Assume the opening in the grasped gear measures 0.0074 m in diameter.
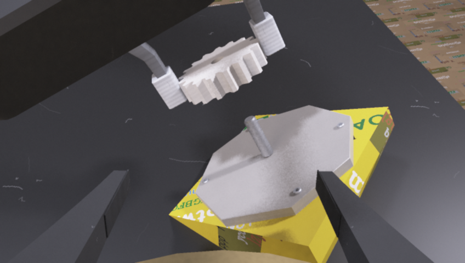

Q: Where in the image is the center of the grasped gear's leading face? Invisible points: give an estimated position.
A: [227, 78]

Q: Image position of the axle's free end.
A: [249, 118]

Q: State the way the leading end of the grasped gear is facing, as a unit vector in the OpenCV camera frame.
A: [0.46, 0.78, 0.42]

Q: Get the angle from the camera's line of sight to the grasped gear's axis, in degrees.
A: 72.2 degrees

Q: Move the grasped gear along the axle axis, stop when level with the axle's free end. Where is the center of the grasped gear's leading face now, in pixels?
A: [249, 118]
